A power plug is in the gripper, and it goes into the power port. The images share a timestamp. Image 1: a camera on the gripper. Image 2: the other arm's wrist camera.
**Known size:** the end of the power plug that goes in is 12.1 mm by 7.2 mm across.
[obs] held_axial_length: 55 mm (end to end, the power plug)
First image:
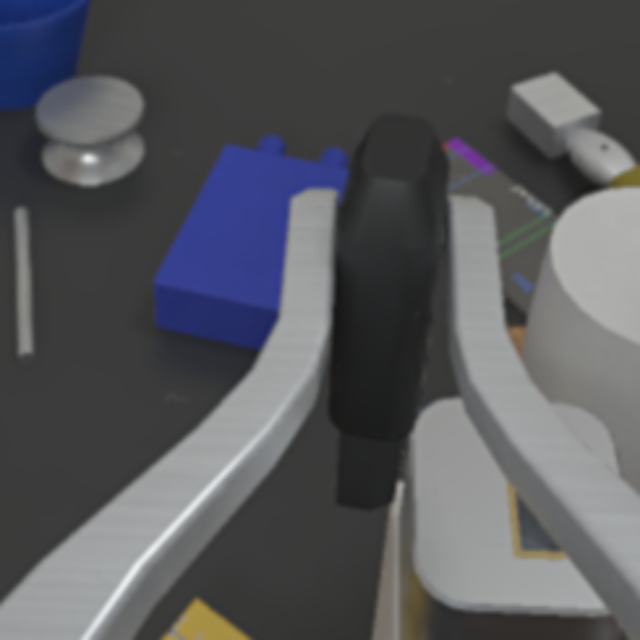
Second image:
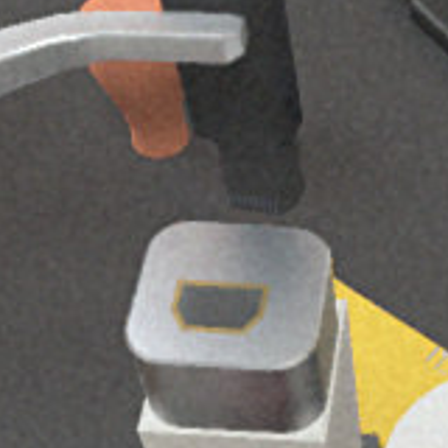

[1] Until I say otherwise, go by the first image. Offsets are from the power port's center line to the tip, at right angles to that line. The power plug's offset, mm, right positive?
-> -22.6 mm
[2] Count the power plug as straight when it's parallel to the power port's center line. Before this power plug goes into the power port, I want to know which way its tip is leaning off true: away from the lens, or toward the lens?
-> Away from the lens
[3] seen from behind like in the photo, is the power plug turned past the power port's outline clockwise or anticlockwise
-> clockwise
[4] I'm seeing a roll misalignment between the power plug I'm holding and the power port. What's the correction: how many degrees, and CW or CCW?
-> 9° CCW
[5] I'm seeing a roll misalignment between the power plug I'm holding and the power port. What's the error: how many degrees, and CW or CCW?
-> 9° CW
